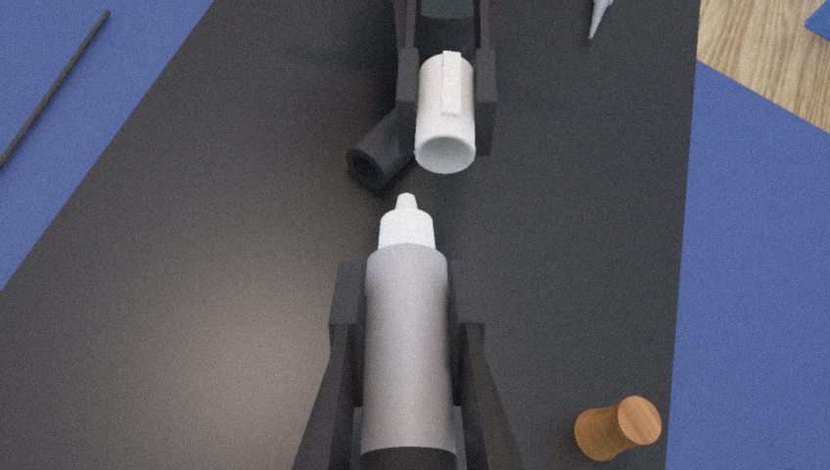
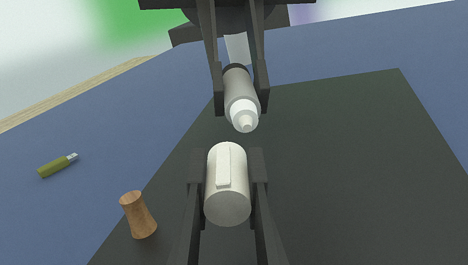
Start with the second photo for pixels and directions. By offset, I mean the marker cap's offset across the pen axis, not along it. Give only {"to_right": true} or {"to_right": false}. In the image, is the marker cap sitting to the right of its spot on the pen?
{"to_right": false}
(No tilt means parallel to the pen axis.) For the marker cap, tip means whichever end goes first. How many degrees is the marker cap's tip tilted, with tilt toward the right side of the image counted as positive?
3.3°
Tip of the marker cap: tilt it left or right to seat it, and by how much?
Left by 3.3°
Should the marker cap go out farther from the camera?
No
